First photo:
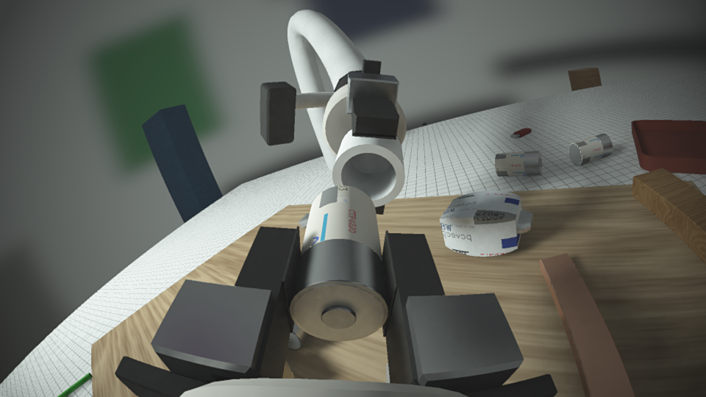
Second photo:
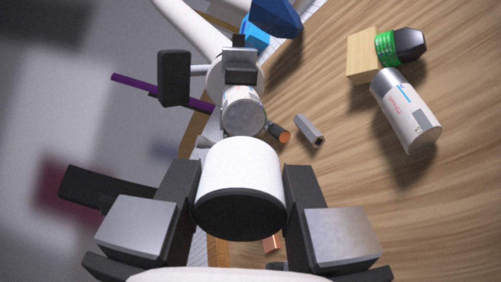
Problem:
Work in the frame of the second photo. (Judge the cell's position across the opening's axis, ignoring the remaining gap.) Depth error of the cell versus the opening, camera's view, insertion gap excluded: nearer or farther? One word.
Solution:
nearer

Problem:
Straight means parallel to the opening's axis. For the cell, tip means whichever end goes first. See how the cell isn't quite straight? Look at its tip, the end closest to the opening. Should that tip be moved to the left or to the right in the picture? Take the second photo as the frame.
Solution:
Left

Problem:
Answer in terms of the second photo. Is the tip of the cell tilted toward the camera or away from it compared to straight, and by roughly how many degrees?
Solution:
Toward the camera, 6°

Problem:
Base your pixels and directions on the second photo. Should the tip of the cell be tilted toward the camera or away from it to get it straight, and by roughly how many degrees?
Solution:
Away from the camera, 6°

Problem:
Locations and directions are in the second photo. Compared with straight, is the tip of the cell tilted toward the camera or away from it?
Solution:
The tip is tilted 6° toward the camera.
